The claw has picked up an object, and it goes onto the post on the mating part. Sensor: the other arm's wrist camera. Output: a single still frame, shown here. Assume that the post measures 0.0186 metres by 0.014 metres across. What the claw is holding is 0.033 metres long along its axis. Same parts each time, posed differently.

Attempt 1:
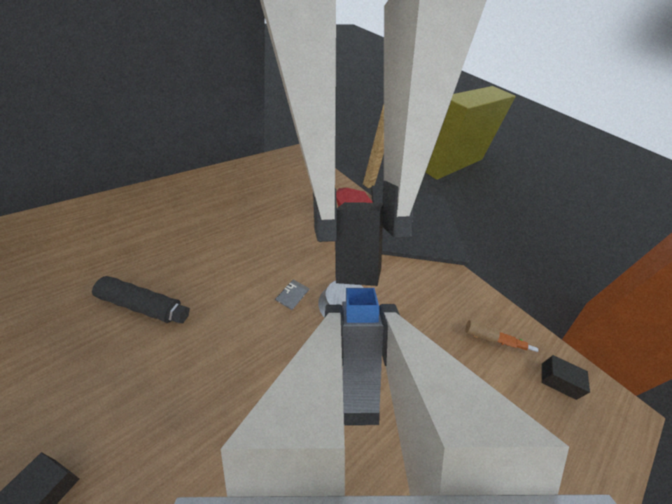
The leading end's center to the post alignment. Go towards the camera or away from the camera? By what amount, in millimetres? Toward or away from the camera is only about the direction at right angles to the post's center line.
towards, 4.8 mm
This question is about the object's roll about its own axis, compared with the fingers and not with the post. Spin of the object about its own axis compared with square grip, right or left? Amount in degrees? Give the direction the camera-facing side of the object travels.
left, 19°

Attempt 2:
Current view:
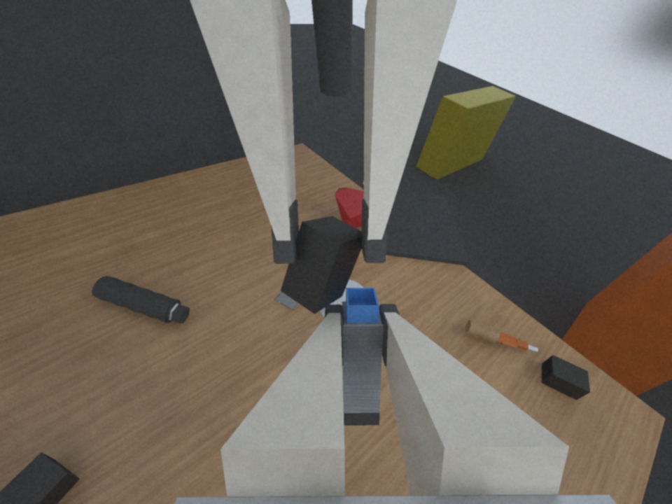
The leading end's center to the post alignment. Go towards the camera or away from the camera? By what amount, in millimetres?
away, 5.7 mm
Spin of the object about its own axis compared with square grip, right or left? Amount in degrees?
left, 32°

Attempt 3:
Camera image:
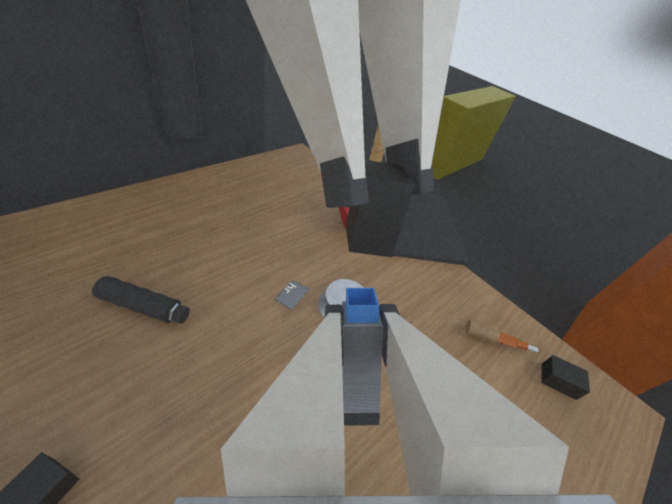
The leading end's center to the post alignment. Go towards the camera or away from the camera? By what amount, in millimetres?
towards, 4.1 mm
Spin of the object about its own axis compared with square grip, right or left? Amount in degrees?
left, 30°

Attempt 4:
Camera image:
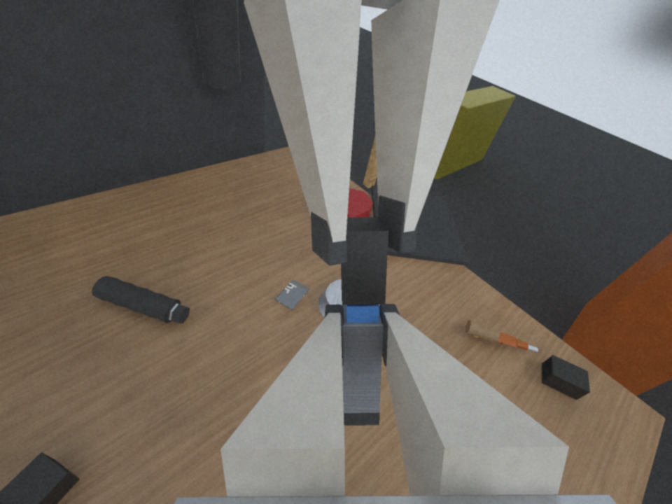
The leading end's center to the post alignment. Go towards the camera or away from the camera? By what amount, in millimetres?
away, 0.2 mm
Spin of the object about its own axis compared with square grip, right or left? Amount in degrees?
left, 24°

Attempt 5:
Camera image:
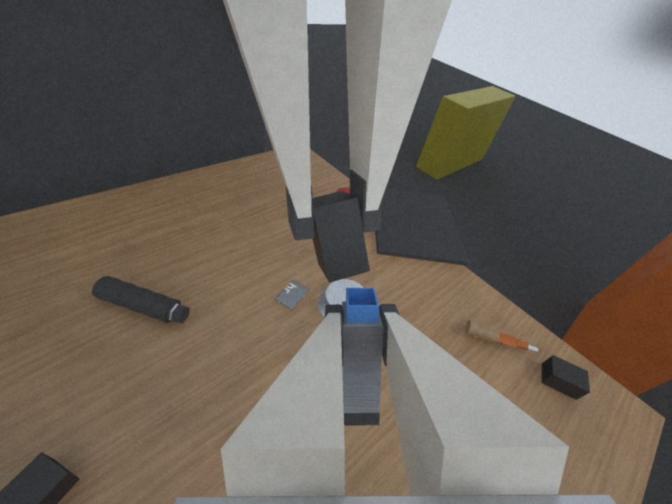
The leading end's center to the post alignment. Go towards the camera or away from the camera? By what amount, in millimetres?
towards, 3.3 mm
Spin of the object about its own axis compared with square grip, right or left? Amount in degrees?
0°

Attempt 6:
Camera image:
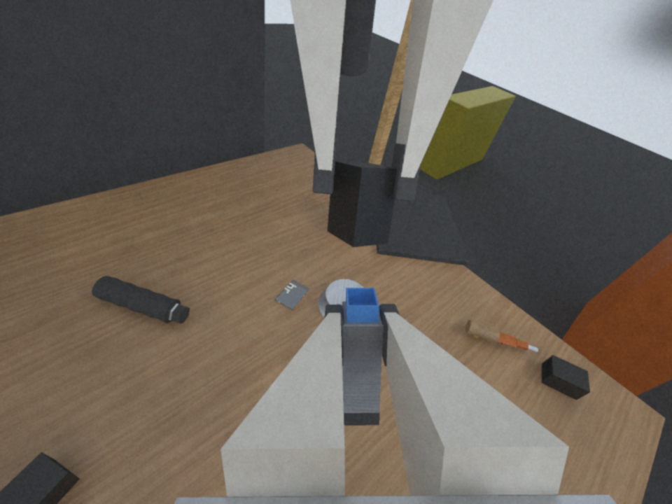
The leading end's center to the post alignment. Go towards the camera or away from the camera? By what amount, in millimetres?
towards, 8.1 mm
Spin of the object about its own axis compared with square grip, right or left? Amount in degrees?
right, 30°

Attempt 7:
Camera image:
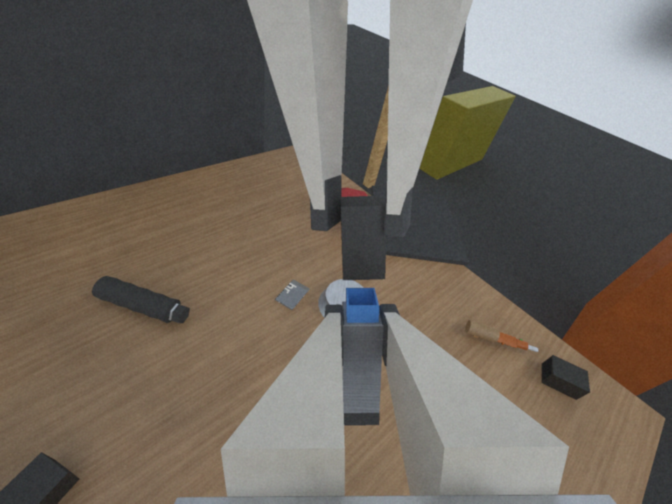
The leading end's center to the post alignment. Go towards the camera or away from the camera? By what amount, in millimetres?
towards, 6.3 mm
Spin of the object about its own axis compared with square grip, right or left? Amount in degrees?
right, 19°

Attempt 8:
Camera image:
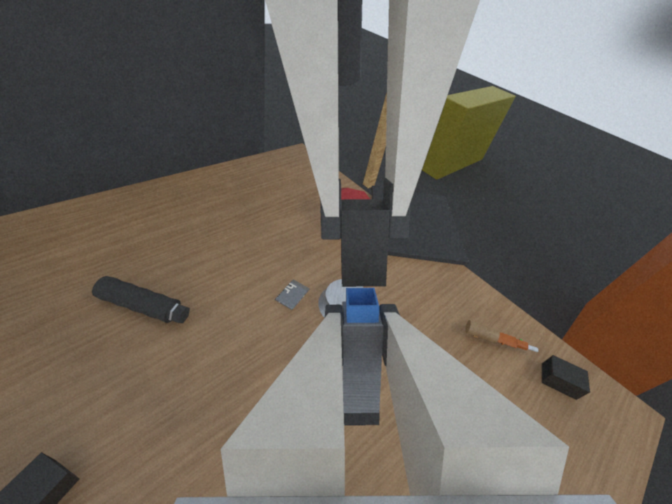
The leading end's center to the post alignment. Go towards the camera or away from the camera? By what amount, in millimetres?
0.0 mm
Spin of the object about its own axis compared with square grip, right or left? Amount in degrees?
0°
